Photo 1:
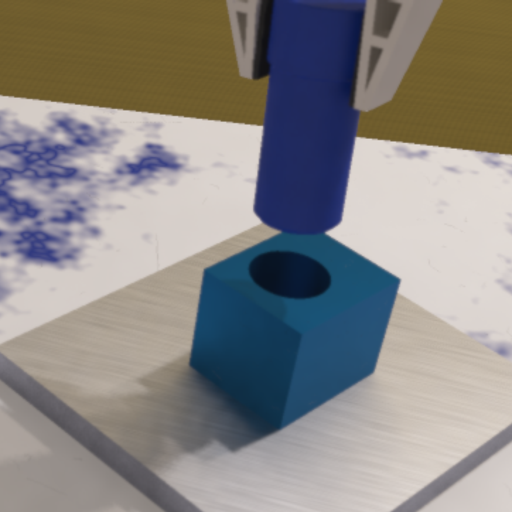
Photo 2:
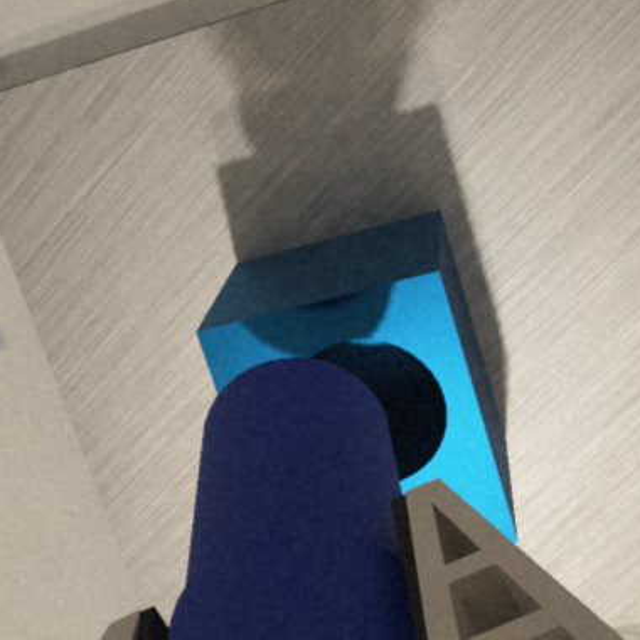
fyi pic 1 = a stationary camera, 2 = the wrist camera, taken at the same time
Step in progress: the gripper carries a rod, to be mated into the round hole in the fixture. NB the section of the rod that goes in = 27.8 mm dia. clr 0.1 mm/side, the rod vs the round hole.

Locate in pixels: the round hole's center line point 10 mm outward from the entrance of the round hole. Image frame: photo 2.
(361, 439)
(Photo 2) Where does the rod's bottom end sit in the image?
(295, 436)
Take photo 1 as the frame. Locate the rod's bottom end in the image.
(296, 219)
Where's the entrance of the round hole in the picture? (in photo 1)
(289, 274)
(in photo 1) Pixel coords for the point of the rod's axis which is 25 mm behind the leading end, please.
(308, 140)
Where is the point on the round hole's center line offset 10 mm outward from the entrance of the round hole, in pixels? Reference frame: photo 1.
(295, 248)
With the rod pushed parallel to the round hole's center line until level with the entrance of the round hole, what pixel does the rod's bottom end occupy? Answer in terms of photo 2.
(315, 364)
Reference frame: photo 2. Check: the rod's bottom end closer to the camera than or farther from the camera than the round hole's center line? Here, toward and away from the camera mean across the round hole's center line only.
closer
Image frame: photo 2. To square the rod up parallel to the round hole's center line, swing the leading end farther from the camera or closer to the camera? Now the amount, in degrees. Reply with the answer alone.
1° farther
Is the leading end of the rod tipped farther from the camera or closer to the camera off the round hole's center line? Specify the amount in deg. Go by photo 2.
1° closer
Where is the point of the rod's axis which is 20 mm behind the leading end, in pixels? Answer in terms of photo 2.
(298, 509)
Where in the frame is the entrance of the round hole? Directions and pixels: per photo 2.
(366, 414)
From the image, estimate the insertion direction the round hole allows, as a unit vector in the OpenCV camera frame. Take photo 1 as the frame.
[-0.12, 0.71, 0.70]
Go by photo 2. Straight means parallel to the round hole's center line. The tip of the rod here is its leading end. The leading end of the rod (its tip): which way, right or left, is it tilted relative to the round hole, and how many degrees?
Left, 9°
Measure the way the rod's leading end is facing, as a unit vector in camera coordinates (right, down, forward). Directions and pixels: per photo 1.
[-0.08, 0.81, 0.58]
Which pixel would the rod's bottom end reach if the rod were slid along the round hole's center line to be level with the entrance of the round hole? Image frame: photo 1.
(280, 293)
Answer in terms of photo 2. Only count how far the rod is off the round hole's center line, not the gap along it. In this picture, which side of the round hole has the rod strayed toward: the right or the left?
It has strayed toward the left.
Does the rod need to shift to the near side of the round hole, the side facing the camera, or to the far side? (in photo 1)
far
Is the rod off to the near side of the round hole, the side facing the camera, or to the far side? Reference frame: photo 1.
near
